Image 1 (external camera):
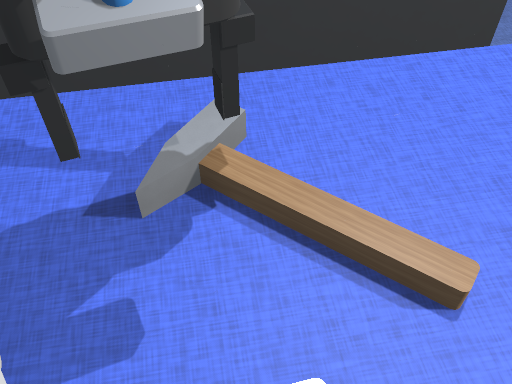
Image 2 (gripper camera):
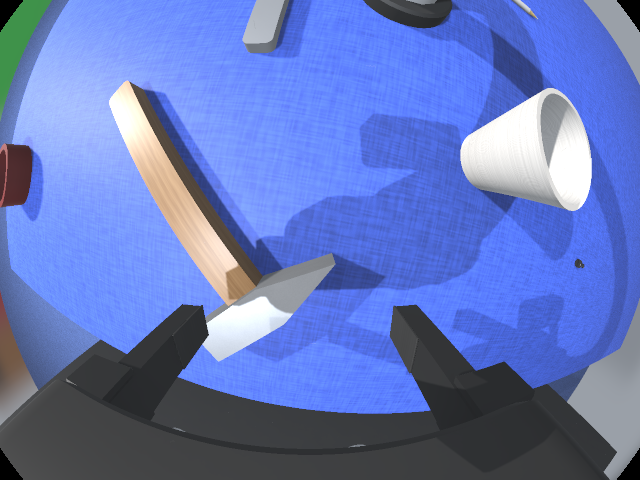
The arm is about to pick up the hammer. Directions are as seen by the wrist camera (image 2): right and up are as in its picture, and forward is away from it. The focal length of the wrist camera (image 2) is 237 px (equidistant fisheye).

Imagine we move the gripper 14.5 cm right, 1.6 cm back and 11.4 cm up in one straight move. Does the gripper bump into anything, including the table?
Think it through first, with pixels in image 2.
Path of the gripper's tip: (296, 324) to (525, 131)
Height above the table: 6.1 cm to 6.1 cm
After 9.7 cm, a finger hits the cup at (560, 201).
Answer: Yes.

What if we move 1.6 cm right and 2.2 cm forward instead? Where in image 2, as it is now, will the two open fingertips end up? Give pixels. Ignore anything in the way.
(243, 311) and (404, 308)

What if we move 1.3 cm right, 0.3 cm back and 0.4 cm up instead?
(224, 317) and (416, 314)
